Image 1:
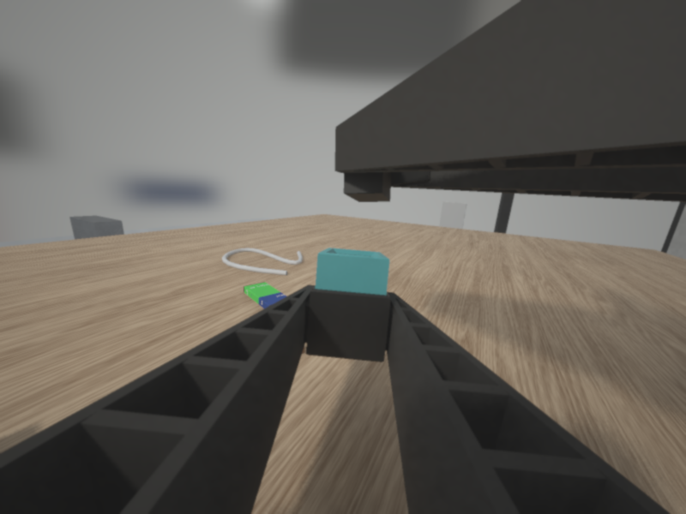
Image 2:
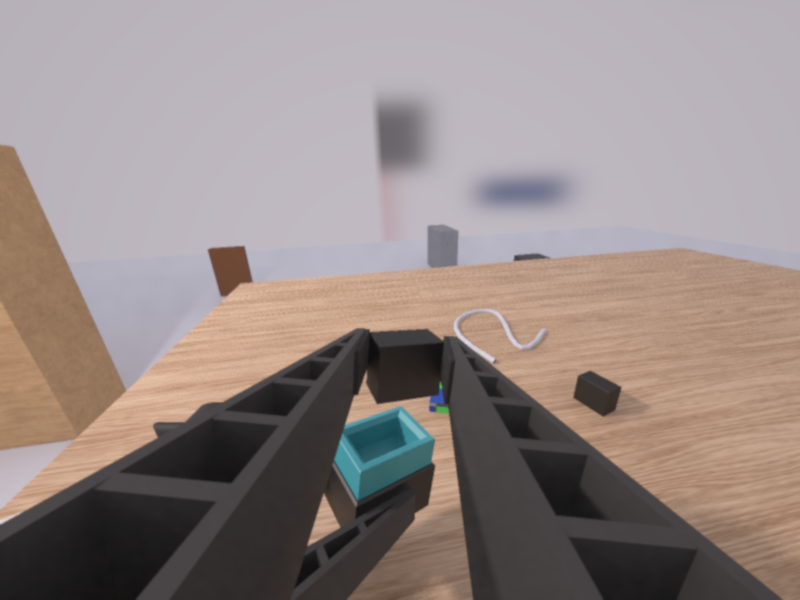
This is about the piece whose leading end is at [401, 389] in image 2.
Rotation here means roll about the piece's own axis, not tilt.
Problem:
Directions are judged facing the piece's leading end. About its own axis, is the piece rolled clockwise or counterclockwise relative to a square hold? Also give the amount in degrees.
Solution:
clockwise, 24 degrees
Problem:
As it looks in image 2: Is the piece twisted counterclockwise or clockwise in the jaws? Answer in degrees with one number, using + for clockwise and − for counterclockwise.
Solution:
-24
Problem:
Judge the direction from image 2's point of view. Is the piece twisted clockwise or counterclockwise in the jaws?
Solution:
counterclockwise
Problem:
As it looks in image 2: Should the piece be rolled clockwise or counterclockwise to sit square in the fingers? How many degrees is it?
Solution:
clockwise, 24 degrees
